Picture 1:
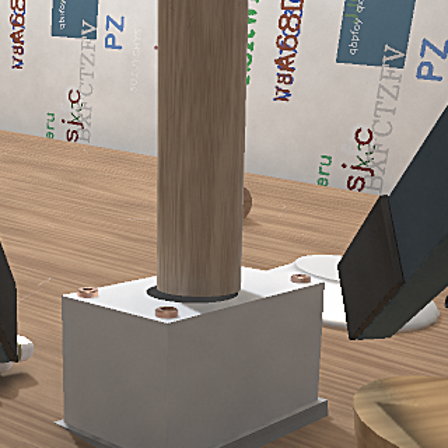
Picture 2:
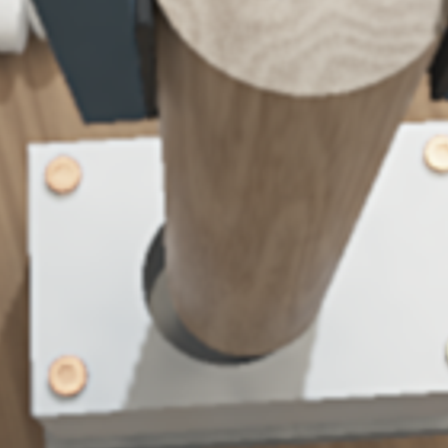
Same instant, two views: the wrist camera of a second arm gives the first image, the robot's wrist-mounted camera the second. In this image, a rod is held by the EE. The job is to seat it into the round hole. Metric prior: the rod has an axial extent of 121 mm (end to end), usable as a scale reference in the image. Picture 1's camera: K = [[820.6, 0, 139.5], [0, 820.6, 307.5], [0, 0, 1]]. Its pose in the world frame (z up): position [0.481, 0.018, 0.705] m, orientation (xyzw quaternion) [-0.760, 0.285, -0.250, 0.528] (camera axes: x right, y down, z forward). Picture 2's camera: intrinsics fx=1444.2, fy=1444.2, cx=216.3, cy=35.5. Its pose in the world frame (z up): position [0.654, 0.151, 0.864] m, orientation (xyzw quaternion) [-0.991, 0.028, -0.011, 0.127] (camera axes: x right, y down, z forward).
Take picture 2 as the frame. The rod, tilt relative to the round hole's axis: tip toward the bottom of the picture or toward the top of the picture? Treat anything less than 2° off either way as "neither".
neither

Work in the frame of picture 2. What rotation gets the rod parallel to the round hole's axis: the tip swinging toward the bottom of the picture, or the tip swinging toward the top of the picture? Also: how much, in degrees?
1° up

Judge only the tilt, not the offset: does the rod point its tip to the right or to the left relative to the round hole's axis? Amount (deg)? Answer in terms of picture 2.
1° left

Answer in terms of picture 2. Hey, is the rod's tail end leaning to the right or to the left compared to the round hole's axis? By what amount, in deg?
1° right

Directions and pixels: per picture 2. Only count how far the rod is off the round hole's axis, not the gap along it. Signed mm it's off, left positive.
-3.2 mm

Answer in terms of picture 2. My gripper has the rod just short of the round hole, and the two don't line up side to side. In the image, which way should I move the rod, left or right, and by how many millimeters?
Left, 3.2 mm

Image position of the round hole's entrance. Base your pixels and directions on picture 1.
(191, 292)

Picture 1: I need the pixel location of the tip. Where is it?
(198, 287)

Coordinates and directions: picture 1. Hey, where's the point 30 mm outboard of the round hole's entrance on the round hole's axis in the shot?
(194, 191)

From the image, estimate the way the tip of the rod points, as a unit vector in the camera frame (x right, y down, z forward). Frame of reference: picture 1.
[0.00, 0.97, 0.22]

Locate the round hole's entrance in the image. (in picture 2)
(227, 277)

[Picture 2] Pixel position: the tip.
(247, 274)

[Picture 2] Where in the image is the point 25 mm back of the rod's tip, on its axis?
(254, 236)

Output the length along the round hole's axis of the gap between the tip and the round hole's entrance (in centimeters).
0.08

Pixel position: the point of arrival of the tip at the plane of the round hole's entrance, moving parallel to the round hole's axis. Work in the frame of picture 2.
(247, 275)

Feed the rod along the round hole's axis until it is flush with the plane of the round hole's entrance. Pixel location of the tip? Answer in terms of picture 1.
(198, 290)
